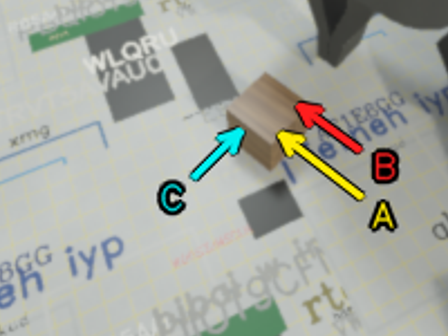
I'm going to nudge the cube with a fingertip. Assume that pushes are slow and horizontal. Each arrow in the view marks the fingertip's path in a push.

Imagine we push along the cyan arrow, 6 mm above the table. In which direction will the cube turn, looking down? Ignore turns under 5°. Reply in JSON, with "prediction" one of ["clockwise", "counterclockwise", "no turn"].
{"prediction": "clockwise"}
